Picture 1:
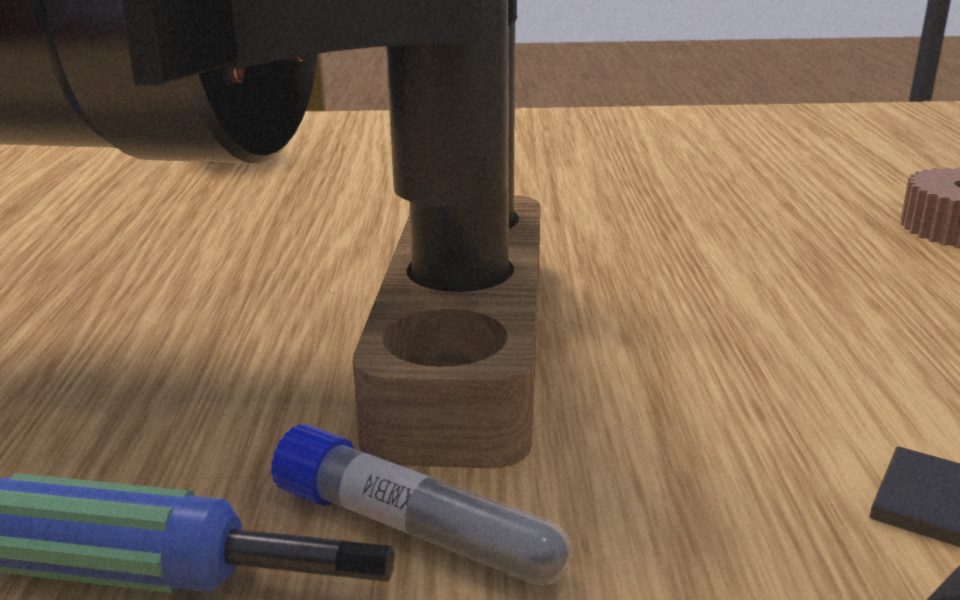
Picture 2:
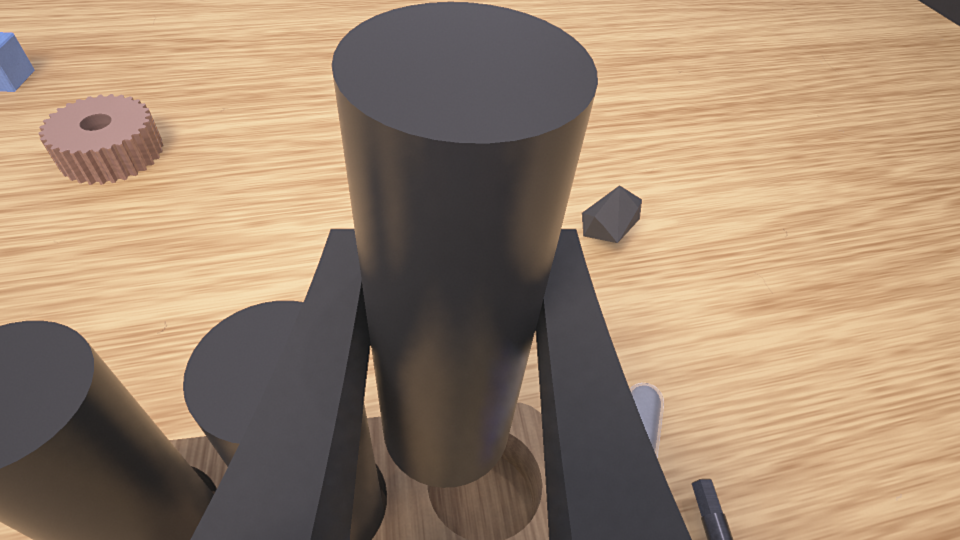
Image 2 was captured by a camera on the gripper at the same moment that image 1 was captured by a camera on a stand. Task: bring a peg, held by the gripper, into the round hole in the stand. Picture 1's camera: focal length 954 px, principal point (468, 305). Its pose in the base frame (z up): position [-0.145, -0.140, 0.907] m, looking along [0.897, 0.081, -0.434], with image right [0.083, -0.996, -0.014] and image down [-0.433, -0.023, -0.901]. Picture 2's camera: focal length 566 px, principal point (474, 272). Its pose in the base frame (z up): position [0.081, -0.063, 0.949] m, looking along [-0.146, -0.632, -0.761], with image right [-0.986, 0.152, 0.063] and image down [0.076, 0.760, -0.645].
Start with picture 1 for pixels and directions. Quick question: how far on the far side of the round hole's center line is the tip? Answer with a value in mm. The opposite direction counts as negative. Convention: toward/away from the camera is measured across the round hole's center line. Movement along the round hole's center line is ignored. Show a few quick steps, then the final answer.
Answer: Picture 1: tip at (450, 186), round hole at (444, 336)
Picture 2: tip at (446, 424), round hole at (485, 480)
Let g be the gap along the axis, d the offset away from picture 1's camera, and s the offset to the right in picture 1
s ≈ 2.3 mm
In picture 1 it looks 35.7 mm out along the axis: 0.89 g + 0.46 d = 35.7
In picture 2 it looks -10.7 mm across the axis (right is positive): -0.89 d - 0.46 s = -10.7
Solving: g = 34.5 mm, d = 10.8 mm
Answer: 10.8
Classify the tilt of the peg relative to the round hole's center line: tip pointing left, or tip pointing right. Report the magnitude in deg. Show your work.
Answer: Tip at (450, 186)
30 mm back along its center line: (447, 60)
If it were straight, that would be at (447, 60)
The difference has a component of 0.0 px left
At about 4.43 px/mm, that's 0.0 / 4.43 = 0.0 mm
Its tail end leans asin(0.0 / 30) = 0° that way
Answer: 0°
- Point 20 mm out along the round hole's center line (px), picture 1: (442, 260)
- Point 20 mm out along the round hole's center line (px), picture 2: (491, 450)
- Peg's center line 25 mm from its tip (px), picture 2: (449, 364)
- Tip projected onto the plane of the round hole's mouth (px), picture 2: (443, 482)
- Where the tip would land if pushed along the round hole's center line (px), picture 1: (453, 316)
